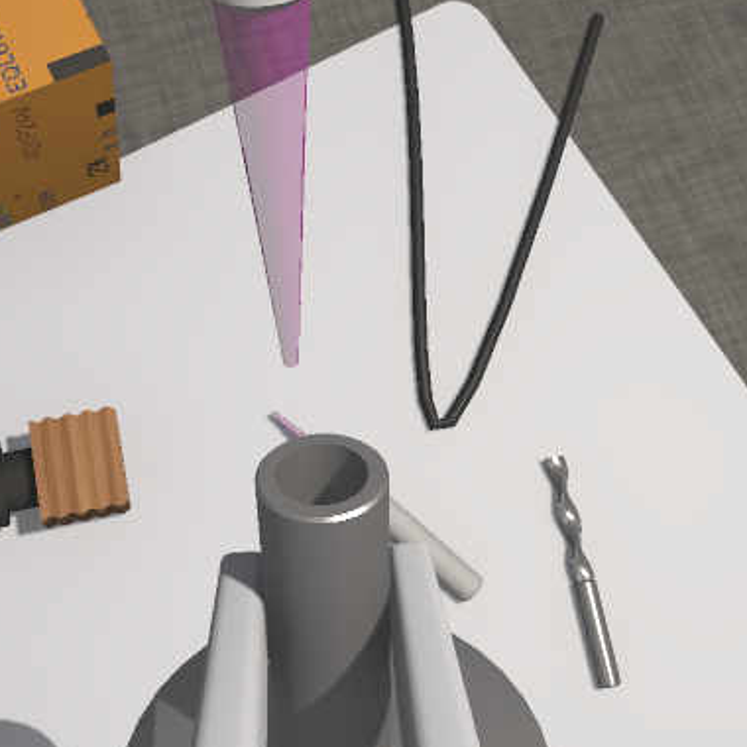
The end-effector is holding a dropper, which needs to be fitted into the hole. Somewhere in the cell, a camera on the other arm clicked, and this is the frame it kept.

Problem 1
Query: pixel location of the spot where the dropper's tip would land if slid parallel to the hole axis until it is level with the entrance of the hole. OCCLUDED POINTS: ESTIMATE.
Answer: [295, 436]
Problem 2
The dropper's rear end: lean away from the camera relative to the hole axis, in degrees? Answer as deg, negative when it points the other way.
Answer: -12
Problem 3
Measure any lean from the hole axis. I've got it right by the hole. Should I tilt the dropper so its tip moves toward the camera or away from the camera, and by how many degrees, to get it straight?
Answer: Tip toward the camera, 12°
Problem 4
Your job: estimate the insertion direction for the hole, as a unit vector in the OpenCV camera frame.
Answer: [0.03, 0.88, 0.47]
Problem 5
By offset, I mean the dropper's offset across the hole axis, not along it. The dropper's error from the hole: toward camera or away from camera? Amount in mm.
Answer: Away from camera, 6.7 mm.
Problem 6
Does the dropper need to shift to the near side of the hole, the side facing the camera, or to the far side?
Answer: near
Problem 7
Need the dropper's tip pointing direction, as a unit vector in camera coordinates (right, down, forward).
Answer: [0.03, 0.77, 0.64]
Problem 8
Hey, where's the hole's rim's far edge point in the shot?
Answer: [319, 443]
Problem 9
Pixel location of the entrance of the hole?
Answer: [321, 473]
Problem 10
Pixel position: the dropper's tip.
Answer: [291, 362]
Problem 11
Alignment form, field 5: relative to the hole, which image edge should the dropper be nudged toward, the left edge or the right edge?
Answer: Right edge
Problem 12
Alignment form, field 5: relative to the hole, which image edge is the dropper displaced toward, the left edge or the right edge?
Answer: Left edge
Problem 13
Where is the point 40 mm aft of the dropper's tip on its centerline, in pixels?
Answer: [264, 42]
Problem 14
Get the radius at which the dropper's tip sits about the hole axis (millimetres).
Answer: 7.2 mm
